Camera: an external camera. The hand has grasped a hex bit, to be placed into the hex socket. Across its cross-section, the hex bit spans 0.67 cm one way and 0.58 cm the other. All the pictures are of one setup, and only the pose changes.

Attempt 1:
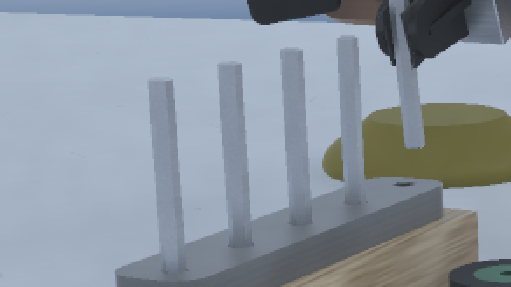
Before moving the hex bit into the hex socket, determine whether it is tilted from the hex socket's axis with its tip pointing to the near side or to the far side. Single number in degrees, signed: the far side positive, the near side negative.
1

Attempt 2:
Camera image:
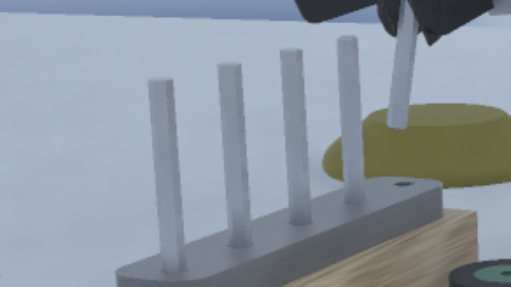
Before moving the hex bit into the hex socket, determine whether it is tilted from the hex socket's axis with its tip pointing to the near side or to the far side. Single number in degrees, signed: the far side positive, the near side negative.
6

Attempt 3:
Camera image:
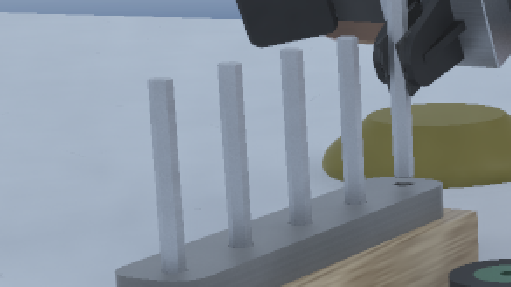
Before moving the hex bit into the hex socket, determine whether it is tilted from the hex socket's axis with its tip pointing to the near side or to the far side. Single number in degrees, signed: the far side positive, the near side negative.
0

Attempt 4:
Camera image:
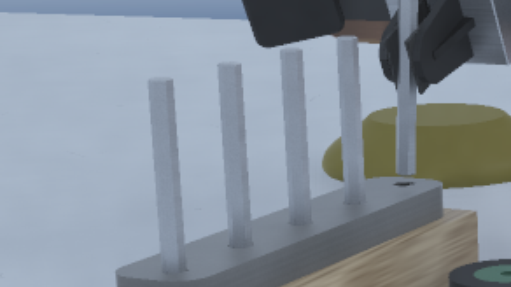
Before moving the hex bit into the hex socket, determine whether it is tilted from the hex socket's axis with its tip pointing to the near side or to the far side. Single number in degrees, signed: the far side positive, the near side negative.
2
